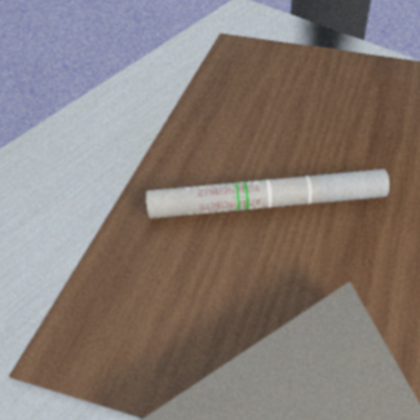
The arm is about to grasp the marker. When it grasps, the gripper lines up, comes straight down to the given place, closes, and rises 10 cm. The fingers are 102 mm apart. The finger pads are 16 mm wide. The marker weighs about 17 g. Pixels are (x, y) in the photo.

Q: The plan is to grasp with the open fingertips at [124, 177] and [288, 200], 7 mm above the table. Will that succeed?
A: No
